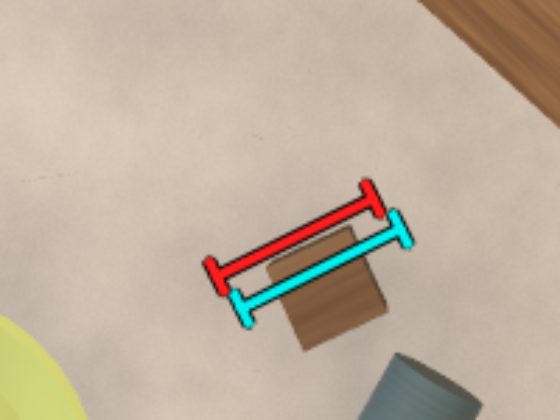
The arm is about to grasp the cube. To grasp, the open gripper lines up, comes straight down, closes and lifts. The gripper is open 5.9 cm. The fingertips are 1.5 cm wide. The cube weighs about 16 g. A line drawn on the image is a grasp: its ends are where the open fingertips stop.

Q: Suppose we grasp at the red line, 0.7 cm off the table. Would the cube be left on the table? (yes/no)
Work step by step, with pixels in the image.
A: Open fingertips: (216, 276) and (373, 198)
Way in: clear.
The fingers overlap it by 2.3 cm from their tips.
Width at the pads: 2.9 cm
Once gripped, the pads press on it head-on.
Weight: about 16 g
Center of mass: (327, 286), 1.5 cm horizontally from the middle of where it's gripped
The pads can hold that.
Answer: no
